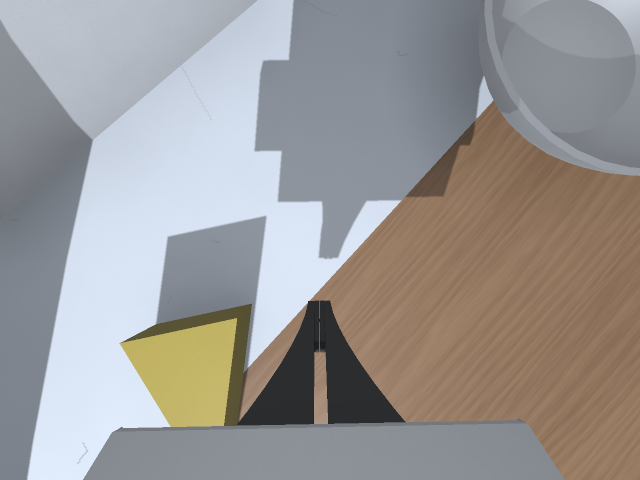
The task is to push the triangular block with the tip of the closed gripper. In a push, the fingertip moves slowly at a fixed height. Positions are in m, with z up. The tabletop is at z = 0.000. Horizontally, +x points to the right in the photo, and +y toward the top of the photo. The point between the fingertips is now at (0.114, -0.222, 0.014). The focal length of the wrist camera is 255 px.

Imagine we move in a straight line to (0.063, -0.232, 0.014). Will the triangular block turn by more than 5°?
Yes.

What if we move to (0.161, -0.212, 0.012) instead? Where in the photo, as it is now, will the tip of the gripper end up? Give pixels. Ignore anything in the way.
(419, 283)
